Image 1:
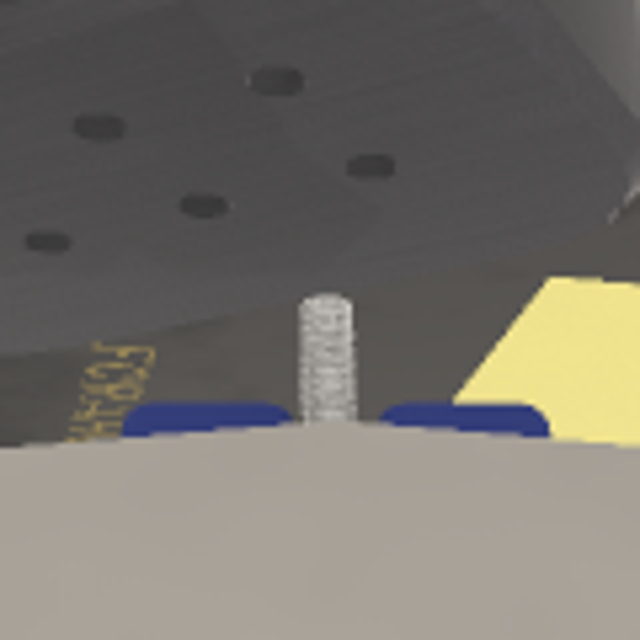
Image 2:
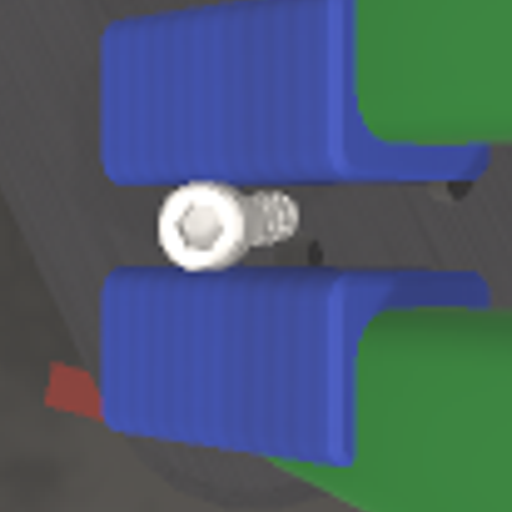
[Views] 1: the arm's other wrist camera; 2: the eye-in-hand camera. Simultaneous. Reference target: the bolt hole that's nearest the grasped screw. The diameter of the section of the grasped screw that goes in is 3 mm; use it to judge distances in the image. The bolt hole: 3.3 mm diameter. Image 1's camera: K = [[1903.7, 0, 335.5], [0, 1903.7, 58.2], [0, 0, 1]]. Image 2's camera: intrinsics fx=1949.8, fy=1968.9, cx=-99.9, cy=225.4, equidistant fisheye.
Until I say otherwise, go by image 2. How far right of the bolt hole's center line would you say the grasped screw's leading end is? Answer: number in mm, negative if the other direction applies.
0.4
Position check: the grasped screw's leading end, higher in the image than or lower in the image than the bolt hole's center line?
higher
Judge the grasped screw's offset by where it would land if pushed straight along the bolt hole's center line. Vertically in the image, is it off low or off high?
High
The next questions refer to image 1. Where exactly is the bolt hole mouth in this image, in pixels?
(371, 167)
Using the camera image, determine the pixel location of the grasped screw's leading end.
(325, 305)
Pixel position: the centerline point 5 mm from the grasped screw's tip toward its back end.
(328, 390)
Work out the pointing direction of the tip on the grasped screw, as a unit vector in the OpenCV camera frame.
[-0.03, -0.86, 0.51]
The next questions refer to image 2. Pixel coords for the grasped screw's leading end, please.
(275, 216)
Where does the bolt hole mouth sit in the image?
(298, 257)
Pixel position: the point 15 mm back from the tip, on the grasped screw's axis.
(216, 225)
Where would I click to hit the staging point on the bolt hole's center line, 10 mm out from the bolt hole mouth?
(264, 259)
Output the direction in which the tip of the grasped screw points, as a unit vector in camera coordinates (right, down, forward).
[0.40, -0.03, 0.92]
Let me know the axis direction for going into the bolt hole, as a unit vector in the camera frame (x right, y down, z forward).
[0.40, 0.00, 0.92]
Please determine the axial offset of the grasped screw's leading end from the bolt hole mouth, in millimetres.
8.8 mm
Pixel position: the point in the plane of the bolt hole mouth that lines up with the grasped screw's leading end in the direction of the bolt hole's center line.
(304, 217)
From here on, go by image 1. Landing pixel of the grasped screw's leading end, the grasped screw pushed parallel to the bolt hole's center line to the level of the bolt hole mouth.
(326, 163)
